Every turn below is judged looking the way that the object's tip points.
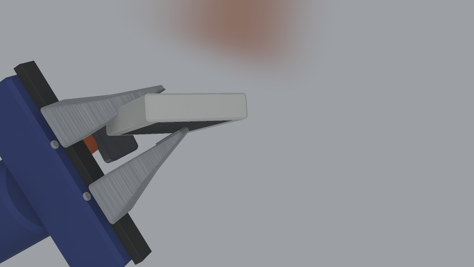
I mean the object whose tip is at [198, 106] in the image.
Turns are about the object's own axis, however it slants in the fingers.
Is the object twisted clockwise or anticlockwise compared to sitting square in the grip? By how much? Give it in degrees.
anticlockwise, 28 degrees
